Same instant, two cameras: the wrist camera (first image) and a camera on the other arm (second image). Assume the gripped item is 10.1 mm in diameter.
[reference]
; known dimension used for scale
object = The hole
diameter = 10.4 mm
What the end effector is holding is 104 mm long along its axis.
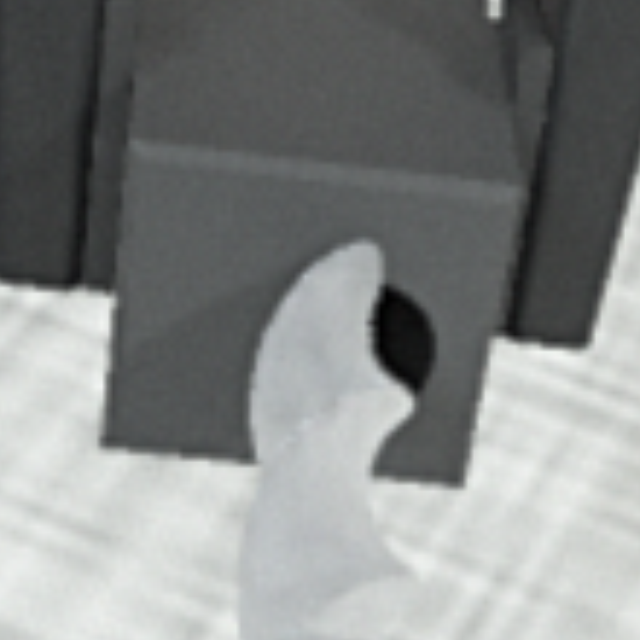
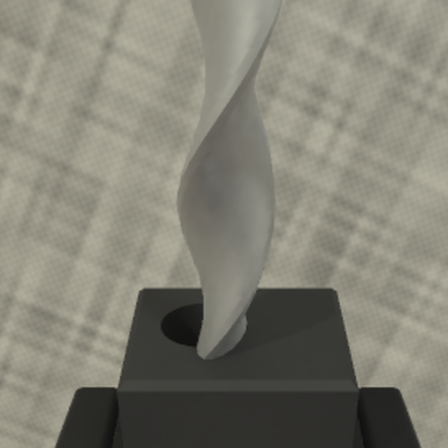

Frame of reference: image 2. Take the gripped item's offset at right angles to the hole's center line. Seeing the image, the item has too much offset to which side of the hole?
The right
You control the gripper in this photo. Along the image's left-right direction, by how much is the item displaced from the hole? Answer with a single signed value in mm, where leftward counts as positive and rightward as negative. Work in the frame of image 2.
-2.1 mm
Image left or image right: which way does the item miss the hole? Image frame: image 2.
Image right
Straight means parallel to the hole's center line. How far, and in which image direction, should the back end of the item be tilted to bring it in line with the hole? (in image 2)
2° to the left
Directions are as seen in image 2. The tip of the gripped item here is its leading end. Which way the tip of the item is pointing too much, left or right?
It points too much to the left.
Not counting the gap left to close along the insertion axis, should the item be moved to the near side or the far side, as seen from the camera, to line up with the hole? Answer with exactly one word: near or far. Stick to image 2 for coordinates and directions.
far
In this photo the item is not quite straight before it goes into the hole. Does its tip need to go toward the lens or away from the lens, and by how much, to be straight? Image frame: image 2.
Toward the lens, 5°
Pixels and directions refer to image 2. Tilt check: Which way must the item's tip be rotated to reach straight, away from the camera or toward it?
The tip must be rotated 5° toward the camera.
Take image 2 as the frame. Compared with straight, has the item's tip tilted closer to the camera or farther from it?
Farther from the camera.
